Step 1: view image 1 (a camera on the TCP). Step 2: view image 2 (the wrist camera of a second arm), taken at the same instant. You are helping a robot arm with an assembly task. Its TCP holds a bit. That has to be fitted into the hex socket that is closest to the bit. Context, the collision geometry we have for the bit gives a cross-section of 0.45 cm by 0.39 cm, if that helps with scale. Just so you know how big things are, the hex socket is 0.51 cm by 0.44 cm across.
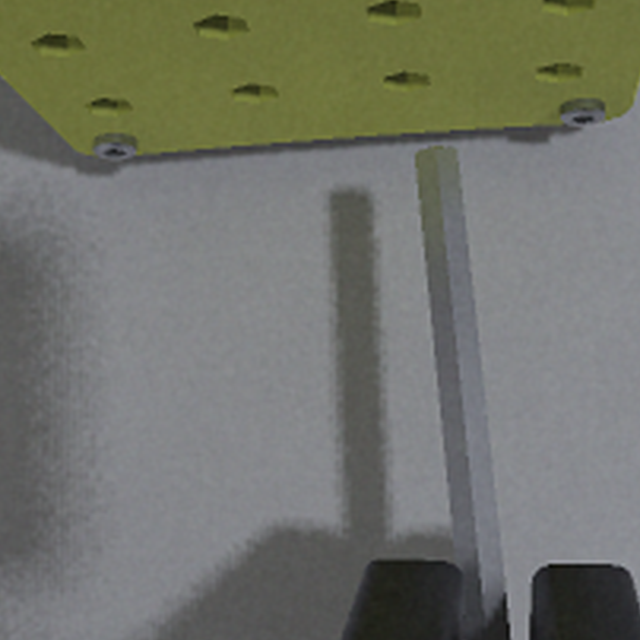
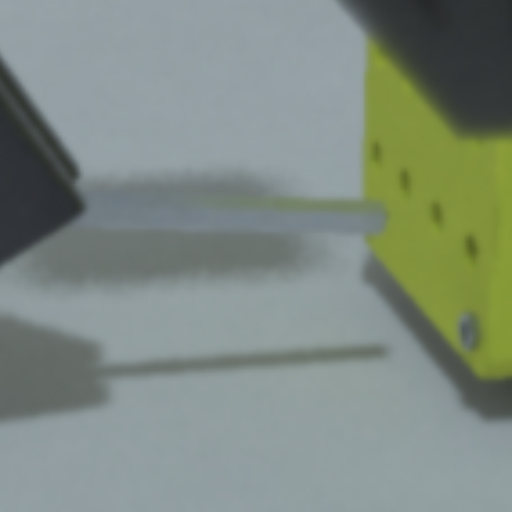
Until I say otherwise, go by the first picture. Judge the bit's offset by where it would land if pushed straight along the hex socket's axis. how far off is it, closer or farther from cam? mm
closer, 1.2 mm
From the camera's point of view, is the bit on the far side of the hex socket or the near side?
The near side
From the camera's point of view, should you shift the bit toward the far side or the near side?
The far side
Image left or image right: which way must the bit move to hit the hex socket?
Image left
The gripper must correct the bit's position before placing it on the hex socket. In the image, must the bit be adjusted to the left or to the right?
To the left
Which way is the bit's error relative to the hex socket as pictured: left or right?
Right
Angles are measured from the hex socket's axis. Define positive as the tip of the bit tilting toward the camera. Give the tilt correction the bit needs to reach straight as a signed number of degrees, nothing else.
5
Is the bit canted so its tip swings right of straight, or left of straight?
Left
